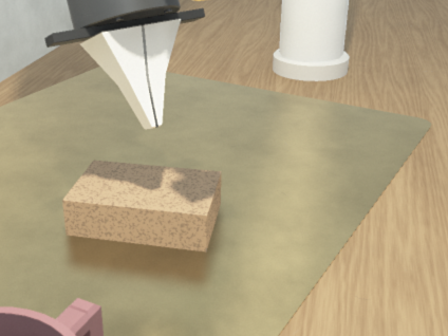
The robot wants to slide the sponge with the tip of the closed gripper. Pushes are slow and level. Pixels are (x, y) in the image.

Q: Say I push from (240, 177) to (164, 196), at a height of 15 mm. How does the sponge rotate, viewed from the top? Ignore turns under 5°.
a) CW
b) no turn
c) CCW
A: a
